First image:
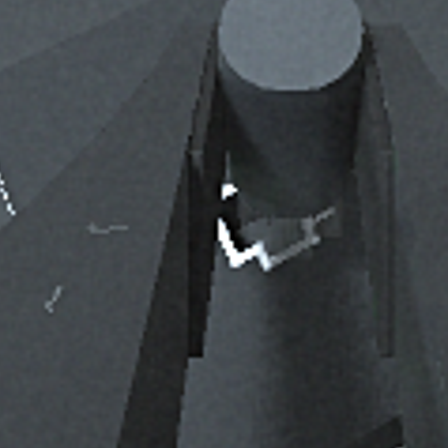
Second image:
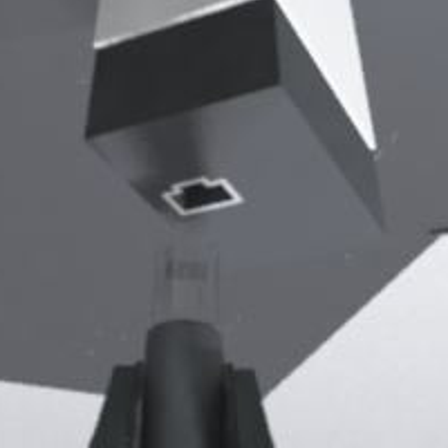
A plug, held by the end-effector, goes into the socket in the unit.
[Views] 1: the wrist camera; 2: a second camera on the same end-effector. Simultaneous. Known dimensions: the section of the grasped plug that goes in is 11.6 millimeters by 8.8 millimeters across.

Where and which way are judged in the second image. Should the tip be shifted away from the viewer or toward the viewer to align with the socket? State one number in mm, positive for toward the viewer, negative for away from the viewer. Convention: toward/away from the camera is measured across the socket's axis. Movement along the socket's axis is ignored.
-5
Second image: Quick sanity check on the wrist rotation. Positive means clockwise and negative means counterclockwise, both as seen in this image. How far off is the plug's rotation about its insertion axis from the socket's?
28°
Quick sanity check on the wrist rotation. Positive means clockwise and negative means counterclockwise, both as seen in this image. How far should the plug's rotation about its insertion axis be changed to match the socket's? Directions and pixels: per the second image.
-28°
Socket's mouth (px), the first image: [267, 206]
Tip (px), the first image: [290, 209]
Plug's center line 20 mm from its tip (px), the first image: [290, 146]
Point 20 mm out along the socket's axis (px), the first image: [265, 147]
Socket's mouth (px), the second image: [202, 197]
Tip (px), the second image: [187, 251]
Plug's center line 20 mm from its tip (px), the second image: [184, 364]
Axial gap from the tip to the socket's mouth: 14 mm
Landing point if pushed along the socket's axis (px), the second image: [188, 184]
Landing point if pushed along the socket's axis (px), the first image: [290, 247]
